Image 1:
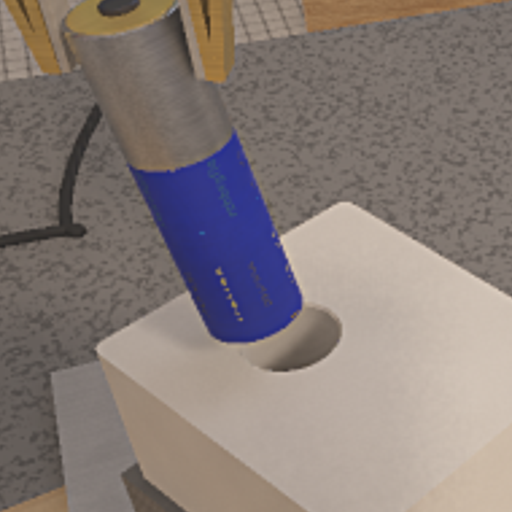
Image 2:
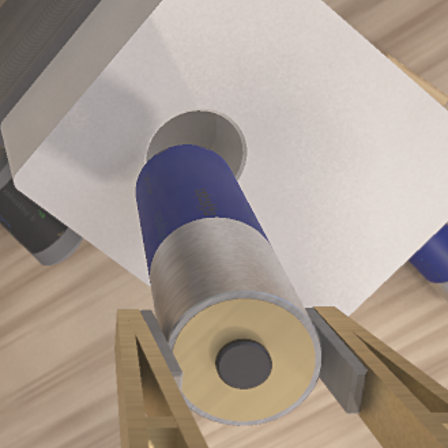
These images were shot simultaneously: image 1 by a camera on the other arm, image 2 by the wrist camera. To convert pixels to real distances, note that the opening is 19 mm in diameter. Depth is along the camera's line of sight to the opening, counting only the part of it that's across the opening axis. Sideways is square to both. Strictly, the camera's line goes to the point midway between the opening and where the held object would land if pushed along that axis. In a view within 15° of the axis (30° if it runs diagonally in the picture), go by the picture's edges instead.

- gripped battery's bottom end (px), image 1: (255, 313)
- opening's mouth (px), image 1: (290, 335)
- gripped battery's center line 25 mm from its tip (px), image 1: (210, 209)
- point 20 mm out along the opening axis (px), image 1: (273, 260)
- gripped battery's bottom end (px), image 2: (184, 190)
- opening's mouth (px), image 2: (195, 157)
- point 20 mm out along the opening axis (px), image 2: (226, 193)
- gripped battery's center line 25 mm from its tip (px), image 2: (201, 238)
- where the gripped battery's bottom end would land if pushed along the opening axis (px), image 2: (172, 174)
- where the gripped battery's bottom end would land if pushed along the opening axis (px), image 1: (264, 346)
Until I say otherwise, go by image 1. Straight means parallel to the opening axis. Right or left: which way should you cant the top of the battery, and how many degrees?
Right, 7.7 degrees
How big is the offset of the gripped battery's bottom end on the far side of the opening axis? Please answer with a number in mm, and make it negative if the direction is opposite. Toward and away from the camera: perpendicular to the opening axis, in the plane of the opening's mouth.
-1.6
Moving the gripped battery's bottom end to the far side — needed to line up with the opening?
yes
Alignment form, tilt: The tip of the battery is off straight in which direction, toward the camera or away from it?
The tip is off straight by 5.2° toward the camera.
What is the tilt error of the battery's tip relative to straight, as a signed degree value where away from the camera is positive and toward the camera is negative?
-5.2°
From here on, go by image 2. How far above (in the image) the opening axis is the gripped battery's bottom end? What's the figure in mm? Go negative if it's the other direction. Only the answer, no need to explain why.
-3.4
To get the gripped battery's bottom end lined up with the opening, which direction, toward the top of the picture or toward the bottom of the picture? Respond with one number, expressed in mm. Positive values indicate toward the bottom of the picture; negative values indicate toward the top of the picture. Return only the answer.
-3.4
